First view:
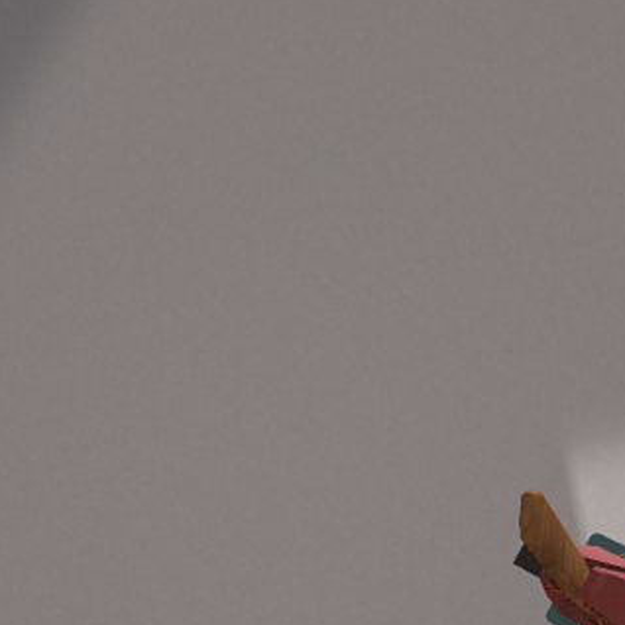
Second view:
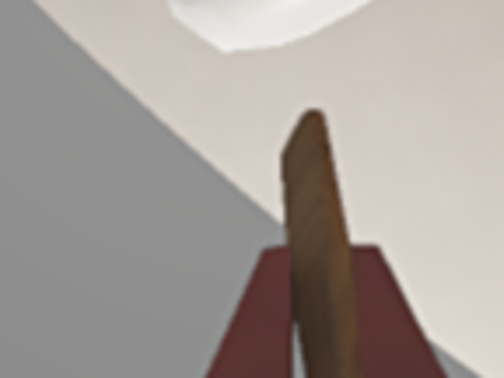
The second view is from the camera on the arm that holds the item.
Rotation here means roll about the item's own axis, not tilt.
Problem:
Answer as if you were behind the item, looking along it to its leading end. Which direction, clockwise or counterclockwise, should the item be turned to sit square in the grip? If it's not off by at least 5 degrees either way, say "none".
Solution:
counterclockwise
